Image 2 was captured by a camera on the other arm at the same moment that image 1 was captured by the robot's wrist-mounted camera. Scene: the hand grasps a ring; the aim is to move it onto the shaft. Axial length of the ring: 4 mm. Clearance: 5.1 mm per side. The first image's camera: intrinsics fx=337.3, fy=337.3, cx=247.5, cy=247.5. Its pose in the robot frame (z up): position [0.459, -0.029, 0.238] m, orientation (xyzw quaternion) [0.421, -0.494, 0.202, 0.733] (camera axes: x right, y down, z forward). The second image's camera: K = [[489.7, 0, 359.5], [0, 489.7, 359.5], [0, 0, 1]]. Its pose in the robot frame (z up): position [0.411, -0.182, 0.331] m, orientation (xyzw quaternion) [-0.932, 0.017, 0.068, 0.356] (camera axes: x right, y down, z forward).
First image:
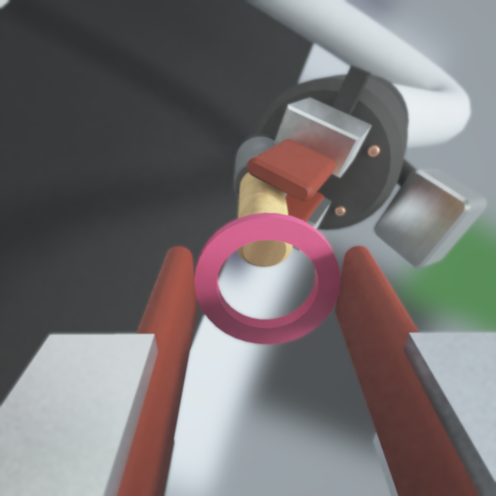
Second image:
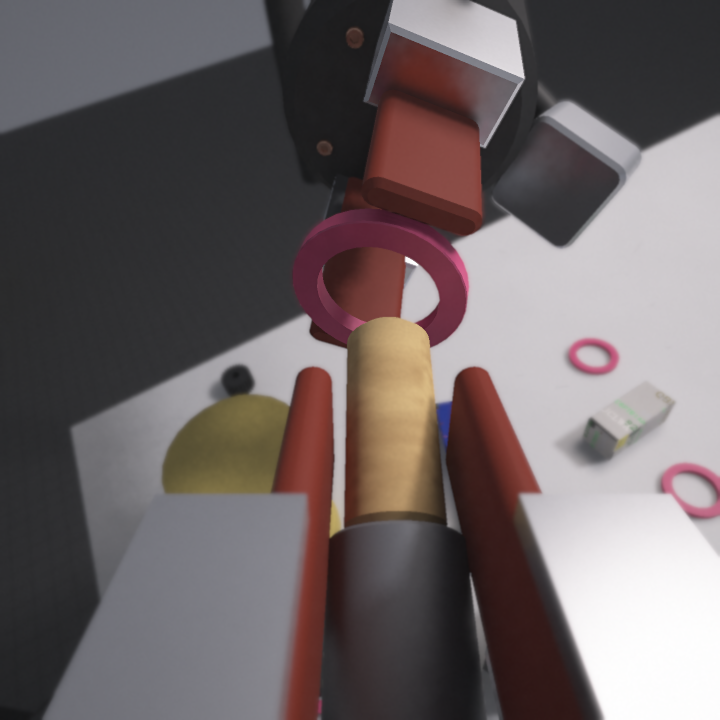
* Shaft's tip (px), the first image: [264, 250]
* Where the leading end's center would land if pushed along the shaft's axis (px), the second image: [377, 333]
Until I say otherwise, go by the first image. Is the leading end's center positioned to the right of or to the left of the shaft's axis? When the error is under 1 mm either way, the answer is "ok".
ok
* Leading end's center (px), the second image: [376, 297]
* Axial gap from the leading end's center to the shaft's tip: 10.0 mm
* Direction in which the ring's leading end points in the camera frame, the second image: [-0.22, 0.76, -0.61]
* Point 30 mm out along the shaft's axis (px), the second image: [383, 238]
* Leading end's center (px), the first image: [266, 278]
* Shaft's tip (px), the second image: [387, 336]
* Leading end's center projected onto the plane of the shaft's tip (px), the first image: [265, 256]
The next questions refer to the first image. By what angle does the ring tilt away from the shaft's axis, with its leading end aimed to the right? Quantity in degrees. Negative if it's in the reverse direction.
-1
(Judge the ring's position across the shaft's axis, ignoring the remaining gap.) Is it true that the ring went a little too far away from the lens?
Yes
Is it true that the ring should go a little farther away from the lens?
No
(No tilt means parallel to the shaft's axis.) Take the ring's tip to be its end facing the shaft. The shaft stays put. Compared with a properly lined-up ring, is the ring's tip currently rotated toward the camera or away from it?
The tip is rotated 13° away from the camera.
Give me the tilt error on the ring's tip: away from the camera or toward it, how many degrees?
Away from the camera, 13°
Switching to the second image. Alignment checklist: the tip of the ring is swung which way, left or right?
left
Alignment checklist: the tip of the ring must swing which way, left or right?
right
